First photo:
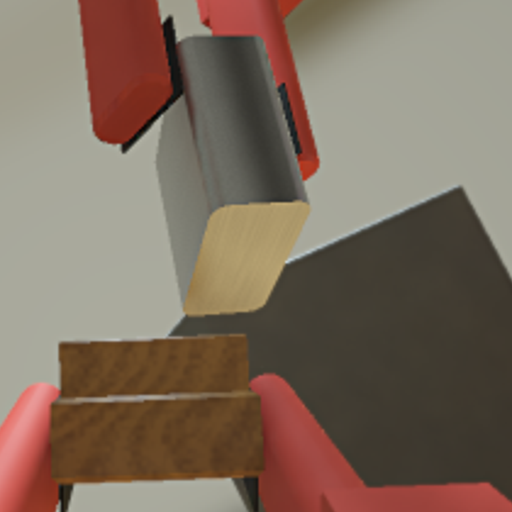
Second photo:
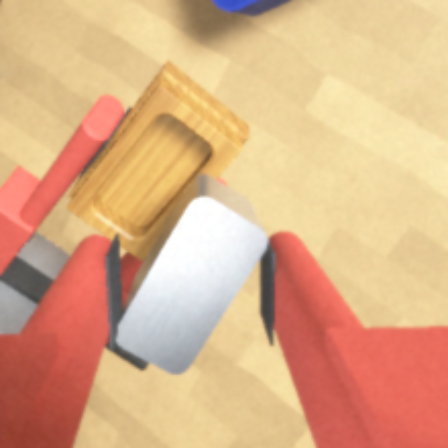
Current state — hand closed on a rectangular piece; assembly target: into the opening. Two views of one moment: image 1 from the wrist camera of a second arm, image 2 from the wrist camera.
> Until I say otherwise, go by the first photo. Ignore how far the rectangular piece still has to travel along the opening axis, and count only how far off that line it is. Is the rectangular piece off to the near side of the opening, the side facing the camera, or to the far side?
far

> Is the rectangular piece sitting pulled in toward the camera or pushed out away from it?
Pushed out away from the camera, 1 mm.

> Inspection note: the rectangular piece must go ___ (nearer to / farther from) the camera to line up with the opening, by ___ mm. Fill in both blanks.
Nearer to, 1 mm

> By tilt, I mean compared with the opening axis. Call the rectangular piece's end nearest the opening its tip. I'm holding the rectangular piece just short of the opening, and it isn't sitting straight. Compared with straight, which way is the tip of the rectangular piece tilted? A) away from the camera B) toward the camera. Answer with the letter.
B

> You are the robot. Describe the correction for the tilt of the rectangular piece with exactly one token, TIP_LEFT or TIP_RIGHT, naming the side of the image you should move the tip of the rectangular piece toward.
TIP_LEFT

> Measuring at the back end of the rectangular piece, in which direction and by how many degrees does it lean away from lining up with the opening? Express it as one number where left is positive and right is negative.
+7°

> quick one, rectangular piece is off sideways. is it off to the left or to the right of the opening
to the right
